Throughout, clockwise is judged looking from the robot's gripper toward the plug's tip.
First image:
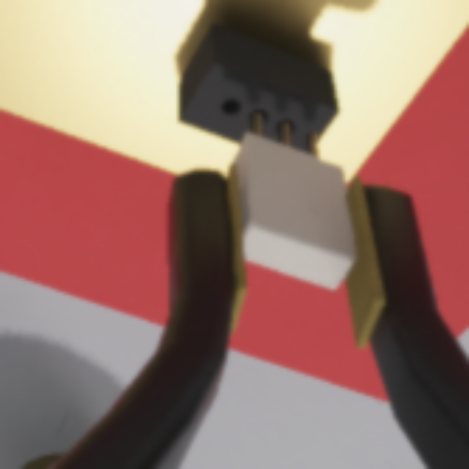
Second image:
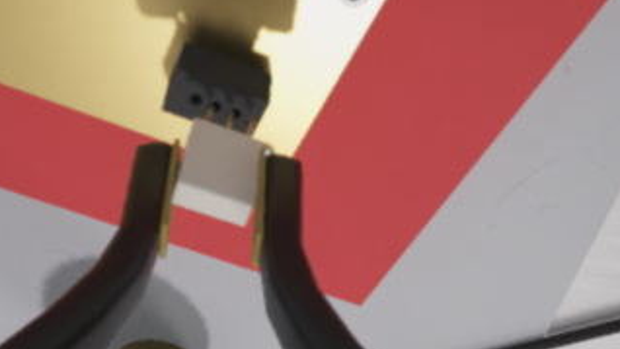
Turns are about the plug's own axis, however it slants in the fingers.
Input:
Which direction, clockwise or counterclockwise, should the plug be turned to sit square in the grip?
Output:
Counterclockwise
